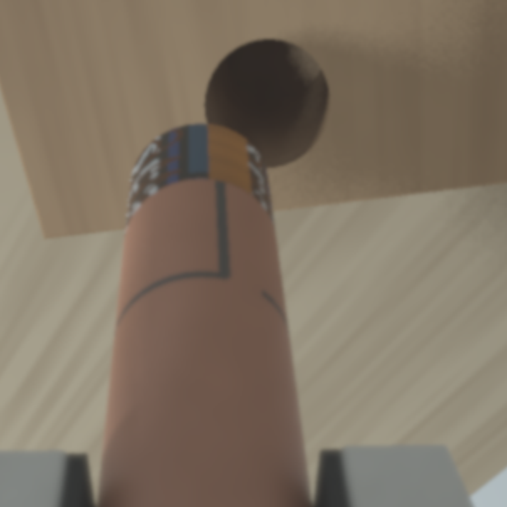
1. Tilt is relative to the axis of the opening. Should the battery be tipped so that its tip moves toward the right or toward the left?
Its tip should move toward the right.
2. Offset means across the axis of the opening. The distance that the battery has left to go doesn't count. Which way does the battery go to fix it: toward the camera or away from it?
Toward the camera, 1 mm.
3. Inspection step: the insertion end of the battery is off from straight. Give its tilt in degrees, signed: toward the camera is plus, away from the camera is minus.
6°
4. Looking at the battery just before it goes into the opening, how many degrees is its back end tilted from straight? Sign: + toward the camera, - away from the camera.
-6°
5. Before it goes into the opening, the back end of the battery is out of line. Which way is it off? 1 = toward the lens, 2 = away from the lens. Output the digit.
2
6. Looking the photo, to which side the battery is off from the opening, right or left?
Left
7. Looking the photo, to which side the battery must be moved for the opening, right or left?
Right
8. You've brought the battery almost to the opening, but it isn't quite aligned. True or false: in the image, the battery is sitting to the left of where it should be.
True
